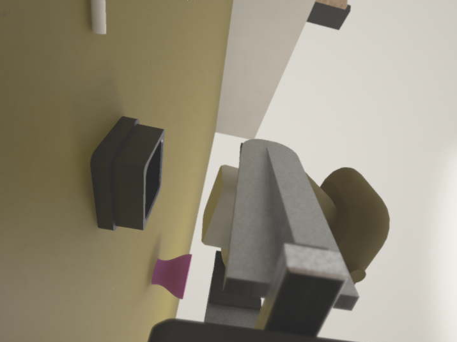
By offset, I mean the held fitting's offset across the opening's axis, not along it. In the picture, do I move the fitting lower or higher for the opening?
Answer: Move it higher in the picture.
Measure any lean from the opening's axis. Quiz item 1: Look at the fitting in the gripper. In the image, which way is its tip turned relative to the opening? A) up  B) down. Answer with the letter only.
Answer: A
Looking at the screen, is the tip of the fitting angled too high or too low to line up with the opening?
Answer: Too high
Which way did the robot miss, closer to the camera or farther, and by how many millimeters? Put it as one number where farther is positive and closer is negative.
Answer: -5.2 mm
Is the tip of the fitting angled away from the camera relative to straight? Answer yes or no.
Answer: no
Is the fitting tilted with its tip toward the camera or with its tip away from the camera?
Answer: It's tilted 9° with its tip toward the camera.
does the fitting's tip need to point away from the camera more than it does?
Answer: yes
